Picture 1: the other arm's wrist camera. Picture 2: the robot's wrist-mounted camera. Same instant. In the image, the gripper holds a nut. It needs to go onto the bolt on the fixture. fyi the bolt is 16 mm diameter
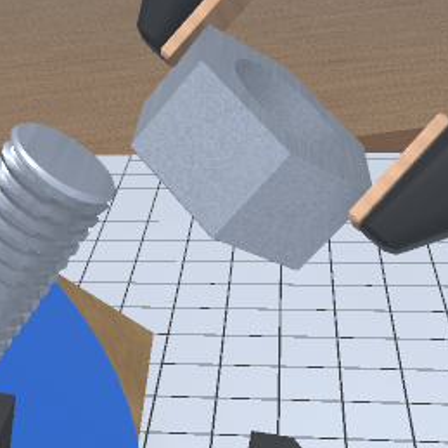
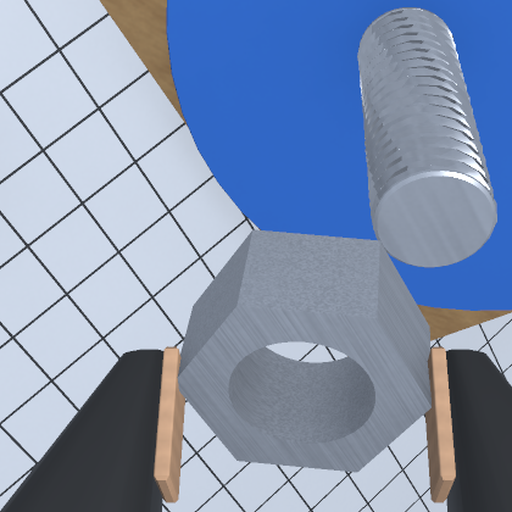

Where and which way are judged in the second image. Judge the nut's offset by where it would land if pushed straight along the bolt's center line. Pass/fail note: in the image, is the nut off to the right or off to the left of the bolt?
Off to the left
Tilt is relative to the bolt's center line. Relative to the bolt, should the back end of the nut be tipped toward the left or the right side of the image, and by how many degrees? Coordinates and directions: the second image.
Toward the right side, 5 degrees
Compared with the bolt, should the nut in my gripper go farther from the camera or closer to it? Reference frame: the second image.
It should go closer to the camera.
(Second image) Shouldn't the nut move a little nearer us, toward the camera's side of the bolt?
Yes
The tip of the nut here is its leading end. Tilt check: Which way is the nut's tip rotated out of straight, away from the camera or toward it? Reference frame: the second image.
The tip is rotated 2° away from the camera.
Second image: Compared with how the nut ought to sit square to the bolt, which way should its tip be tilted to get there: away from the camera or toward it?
Toward it
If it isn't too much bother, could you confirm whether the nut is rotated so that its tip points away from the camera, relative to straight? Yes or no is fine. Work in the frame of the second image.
Yes
